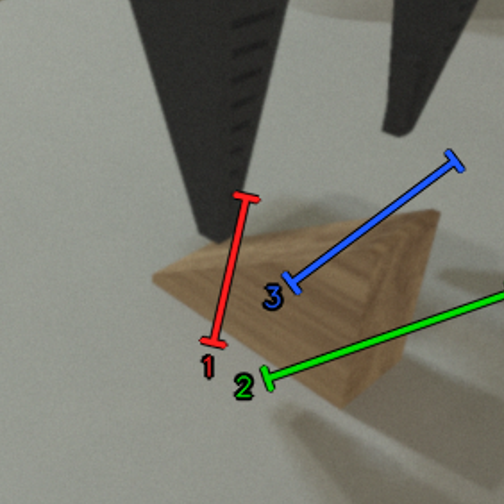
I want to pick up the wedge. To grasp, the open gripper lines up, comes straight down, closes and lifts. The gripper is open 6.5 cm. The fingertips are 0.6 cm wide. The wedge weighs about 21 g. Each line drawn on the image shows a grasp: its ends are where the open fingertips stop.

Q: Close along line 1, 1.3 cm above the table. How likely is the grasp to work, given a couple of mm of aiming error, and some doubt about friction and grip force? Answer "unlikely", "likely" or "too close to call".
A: unlikely
